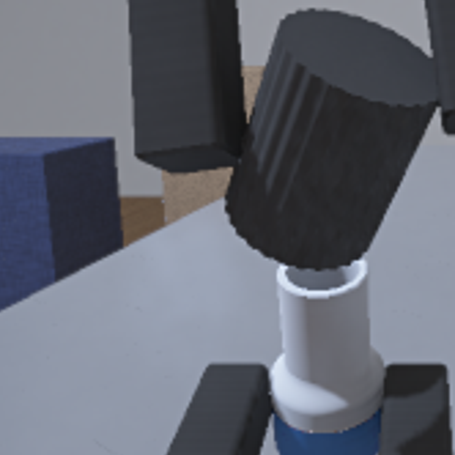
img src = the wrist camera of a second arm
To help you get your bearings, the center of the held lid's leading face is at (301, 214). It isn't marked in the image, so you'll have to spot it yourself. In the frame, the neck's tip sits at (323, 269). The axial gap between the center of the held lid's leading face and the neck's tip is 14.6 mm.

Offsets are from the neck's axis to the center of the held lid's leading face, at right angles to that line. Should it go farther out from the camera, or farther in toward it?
Farther out from the camera, 10.5 mm.
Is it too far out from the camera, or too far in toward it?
Too far in toward the camera, 10.5 mm.
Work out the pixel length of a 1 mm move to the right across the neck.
7.1
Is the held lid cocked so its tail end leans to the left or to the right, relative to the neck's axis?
Right
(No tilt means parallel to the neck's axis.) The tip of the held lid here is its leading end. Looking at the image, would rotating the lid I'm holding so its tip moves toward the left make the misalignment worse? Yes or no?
Yes
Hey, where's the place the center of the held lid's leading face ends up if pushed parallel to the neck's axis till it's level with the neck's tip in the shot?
(307, 315)
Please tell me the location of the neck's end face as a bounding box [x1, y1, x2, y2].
[277, 246, 368, 295]
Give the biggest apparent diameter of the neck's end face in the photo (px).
91
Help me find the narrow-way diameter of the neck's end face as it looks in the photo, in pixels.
49
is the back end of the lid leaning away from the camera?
no
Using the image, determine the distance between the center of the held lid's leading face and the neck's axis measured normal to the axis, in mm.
10.8
